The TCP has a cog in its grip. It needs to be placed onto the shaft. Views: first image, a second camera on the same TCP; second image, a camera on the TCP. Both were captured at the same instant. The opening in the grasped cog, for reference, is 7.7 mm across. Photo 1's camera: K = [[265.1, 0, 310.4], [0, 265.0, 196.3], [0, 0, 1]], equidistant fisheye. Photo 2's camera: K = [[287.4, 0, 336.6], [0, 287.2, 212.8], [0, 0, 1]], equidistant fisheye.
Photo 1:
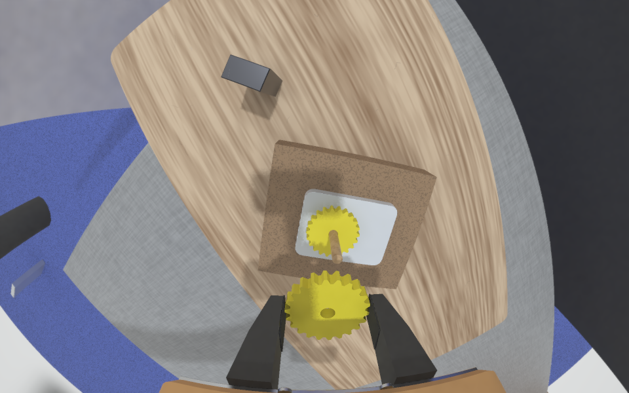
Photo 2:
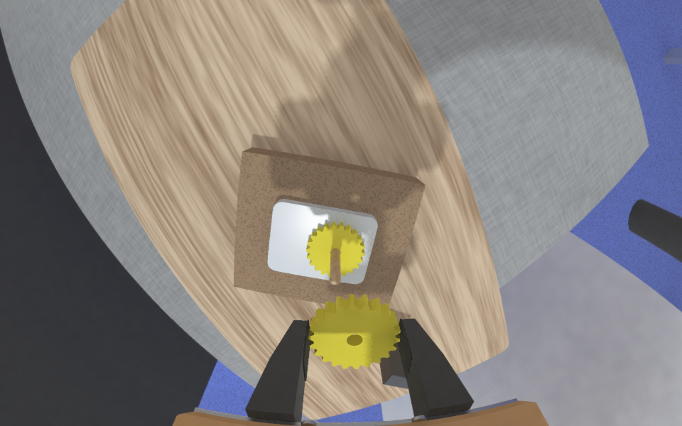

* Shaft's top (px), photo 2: [335, 281]
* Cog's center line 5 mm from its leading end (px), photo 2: [354, 336]
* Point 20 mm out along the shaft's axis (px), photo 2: [334, 300]
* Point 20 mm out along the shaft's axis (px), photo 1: [340, 277]
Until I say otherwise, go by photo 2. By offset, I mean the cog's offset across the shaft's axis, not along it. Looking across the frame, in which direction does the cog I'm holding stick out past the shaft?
To the right.
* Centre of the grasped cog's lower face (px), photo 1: [327, 303]
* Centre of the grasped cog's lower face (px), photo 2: [353, 329]
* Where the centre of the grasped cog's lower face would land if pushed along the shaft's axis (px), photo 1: [323, 259]
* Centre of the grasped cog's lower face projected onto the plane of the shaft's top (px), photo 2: [350, 282]
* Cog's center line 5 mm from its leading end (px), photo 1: [327, 309]
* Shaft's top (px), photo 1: [337, 260]
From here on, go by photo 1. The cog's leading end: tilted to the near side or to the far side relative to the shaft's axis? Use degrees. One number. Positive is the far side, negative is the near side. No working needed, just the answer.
0
